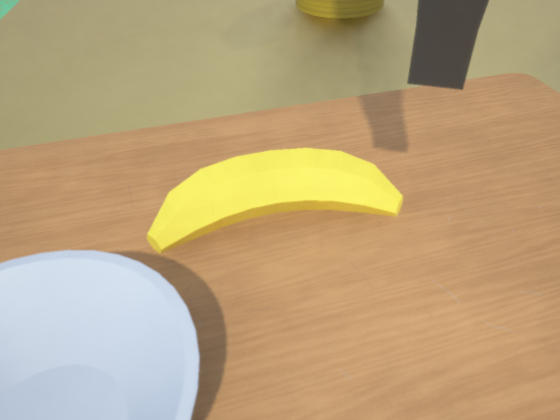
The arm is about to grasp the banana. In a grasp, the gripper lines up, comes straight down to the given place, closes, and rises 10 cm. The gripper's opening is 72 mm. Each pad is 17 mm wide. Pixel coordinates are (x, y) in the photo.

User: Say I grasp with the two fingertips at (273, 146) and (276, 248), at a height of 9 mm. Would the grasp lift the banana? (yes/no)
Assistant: yes
